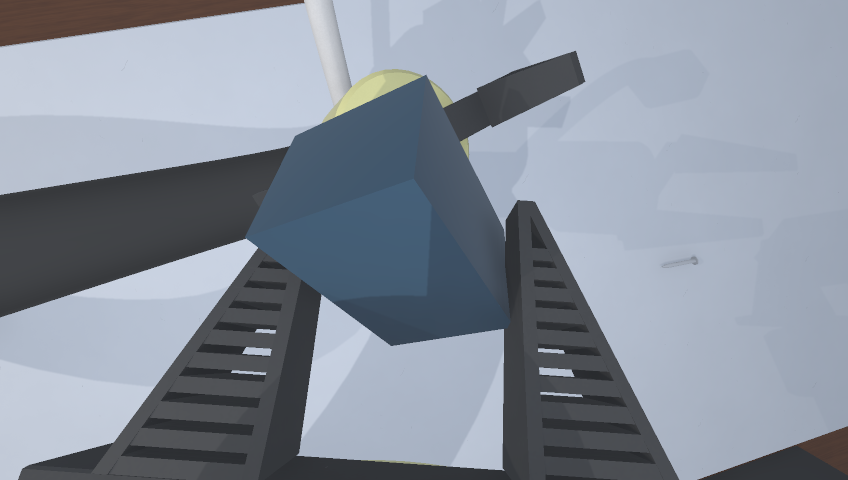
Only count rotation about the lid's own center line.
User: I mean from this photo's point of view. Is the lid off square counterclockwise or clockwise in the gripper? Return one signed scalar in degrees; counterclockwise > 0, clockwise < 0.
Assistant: 29
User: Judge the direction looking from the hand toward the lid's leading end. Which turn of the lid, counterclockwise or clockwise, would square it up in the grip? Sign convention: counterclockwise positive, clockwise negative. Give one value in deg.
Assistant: -29
